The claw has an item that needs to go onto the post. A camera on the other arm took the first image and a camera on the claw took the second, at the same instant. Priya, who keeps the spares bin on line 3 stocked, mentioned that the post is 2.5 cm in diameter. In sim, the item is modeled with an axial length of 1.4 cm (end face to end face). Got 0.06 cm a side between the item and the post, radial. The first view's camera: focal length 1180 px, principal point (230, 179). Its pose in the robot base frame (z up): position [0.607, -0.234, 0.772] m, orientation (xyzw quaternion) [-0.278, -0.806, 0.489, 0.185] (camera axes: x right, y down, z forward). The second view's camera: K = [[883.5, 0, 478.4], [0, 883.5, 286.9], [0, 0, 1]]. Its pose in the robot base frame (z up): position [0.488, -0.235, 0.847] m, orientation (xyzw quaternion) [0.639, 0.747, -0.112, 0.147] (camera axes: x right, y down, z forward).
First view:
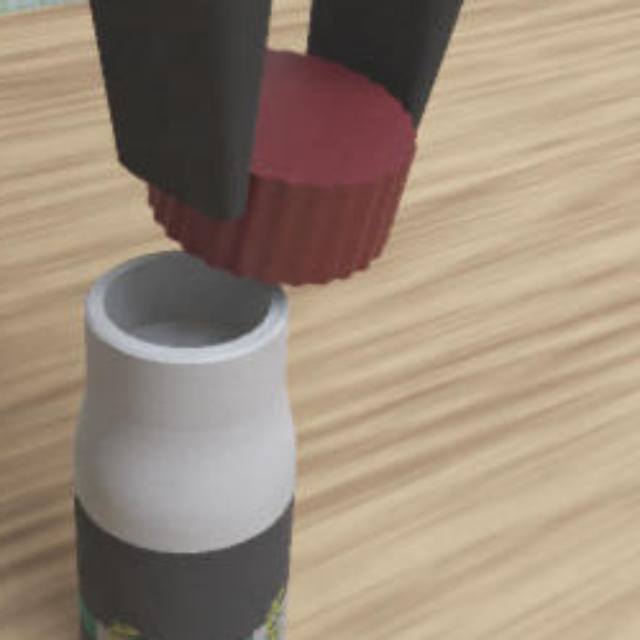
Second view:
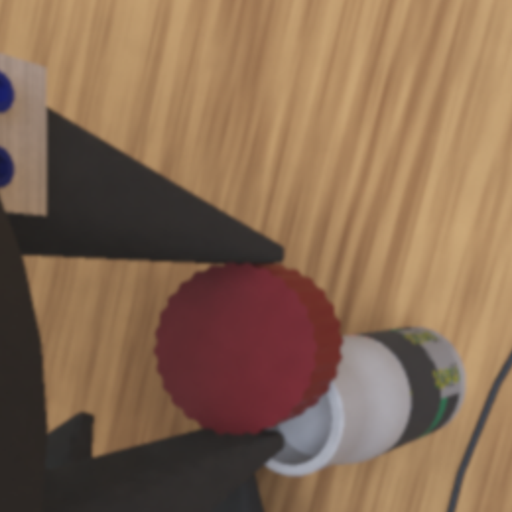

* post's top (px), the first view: (187, 299)
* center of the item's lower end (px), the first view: (268, 206)
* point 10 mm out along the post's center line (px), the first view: (187, 227)
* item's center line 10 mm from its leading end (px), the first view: (283, 141)
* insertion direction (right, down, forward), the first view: [-0.03, 0.89, 0.45]
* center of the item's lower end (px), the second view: (266, 342)
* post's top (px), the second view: (288, 415)
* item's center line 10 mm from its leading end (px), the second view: (244, 346)
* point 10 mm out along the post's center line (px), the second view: (259, 423)
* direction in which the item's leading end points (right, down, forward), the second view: [0.18, -0.01, 0.98]
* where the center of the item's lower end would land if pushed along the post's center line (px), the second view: (286, 340)
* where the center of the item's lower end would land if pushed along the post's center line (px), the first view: (266, 252)
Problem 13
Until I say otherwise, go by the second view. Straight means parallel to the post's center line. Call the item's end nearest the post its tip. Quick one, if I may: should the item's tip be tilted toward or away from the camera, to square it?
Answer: Toward
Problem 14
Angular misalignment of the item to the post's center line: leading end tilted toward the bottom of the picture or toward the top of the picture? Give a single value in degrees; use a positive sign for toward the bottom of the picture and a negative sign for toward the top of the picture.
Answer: -2
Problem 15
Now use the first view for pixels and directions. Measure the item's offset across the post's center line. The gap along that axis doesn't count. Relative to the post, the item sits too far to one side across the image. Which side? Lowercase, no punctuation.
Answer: right
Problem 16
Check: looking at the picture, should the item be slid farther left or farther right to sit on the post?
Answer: Farther left
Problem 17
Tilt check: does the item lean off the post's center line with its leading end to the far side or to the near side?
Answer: far side
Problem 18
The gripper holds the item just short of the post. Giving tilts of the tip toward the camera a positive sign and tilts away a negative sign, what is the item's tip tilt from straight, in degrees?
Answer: -7°
